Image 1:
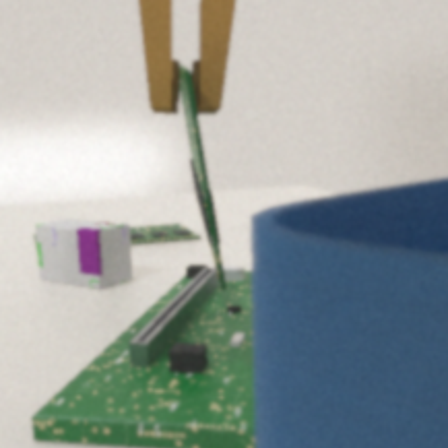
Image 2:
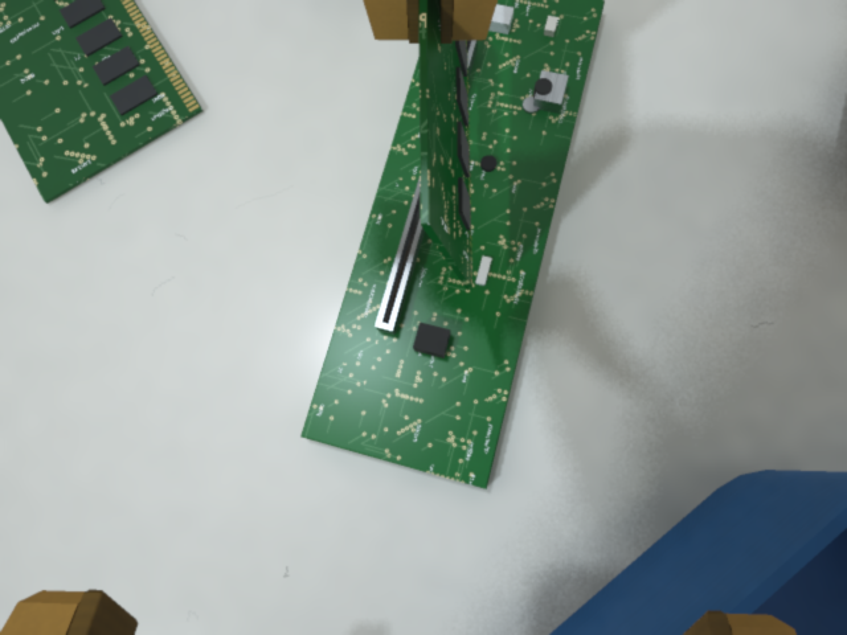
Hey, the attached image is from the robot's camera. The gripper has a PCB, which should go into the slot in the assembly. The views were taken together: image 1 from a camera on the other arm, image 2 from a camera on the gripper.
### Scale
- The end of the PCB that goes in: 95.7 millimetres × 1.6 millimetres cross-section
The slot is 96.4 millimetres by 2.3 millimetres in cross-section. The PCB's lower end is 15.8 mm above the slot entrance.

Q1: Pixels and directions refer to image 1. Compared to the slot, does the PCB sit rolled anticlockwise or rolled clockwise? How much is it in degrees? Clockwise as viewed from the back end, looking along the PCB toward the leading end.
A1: anticlockwise, 15 degrees
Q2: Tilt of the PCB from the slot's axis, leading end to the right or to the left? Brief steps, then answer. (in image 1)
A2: Leading end at x=212, y=246
50 mm back along its center line: x=186, y=98
If it were straight, that would be at x=206, y=95
The difference has a component of 20.4 px to the left
At about 3.09 px/mm, that's 20.4 / 3.09 = 6.6 mm
Its back end leans asin(6.6 / 50) = 8° that way, so its leading end points to the right
=> right
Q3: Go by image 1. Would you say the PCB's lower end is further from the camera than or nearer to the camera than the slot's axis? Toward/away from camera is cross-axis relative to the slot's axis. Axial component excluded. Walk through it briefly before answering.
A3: Image 1: leading end at x=212, y=246, slot at x=181, y=298
Image 2: leading end at x=466, y=120, slot at x=429, y=172
Let g be the gap along the axis, d the offset away from image 1's camera, and s the offset to the right in image 1
s ≈ 11.0 mm
In image 1 it looks 17.2 mm out along the axis: 0.97 g + 0.24 d - 0.01 s = 17.2
In image 2 it looks 12.6 mm out along the axis: 0.45 g + 0.88 d - 0.14 s = 12.6
Solving: g = 15.9 mm, d = 7.9 mm
=> further
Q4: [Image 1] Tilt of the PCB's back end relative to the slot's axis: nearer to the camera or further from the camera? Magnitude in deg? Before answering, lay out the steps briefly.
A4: If it were straight, the PCB would be seen about 80° from end-on
It's seen about 75° from end-on
Its back end leans 80 - 75 = 5° nearer to the camera, so its leading end points further from the camera
=> nearer, 5 degrees
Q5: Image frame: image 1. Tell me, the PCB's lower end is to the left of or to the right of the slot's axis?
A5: right
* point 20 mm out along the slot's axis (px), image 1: x=179, y=239
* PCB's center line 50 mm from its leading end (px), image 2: x=432, y=8
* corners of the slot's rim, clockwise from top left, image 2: x=464, y=41, x=471, y=42, x=390, y=318, x=383, y=316
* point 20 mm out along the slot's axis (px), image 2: x=424, y=139
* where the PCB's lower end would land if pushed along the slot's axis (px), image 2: x=466, y=148
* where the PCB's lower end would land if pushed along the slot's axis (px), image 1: x=213, y=291
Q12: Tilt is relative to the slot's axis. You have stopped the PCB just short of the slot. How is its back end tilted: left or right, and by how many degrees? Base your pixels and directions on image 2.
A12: Left, 8°
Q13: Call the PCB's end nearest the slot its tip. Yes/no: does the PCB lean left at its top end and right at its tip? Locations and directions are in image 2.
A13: yes
